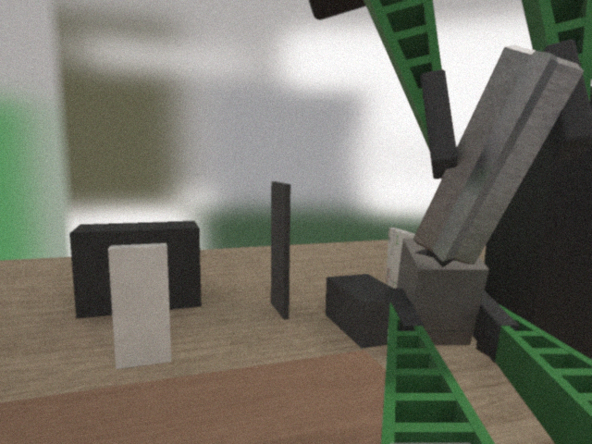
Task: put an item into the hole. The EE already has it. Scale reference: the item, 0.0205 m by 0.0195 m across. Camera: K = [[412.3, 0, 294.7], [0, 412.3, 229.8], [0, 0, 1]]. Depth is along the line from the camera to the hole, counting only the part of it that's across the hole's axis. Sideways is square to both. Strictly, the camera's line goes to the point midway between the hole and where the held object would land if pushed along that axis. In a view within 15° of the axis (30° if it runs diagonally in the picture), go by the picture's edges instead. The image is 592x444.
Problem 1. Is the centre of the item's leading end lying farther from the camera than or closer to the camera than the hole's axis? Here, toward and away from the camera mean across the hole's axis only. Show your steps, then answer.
Tip at (441, 251), hole at (443, 252)
Gap along the axis ≈ 10.9 mm
Pushed straight in, it lands at (436, 278)
Its miss has a component of 26.8 px closer to the camera
Scale that way ≈ 1.37 px/mm
Offset = 26.8 / 1.37 = 19.6 mm
Answer: closer
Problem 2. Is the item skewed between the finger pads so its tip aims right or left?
left
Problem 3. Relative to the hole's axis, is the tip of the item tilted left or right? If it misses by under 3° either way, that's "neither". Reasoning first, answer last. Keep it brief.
Tip at (441, 251)
50 mm back along its center line: (519, 100)
If it were straight, that would be at (470, 92)
The difference has a component of 50.9 px right
At about 3.95 px/mm, that's 50.9 / 3.95 = 12.9 mm
Its tail end leans asin(12.9 / 50) = 15° that way, so its tip points left
Answer: left
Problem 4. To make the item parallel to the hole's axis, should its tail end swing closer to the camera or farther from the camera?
closer
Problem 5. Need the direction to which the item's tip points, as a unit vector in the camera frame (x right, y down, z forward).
[-0.28, 0.86, 0.43]
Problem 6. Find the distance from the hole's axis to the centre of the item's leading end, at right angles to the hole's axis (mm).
19.5
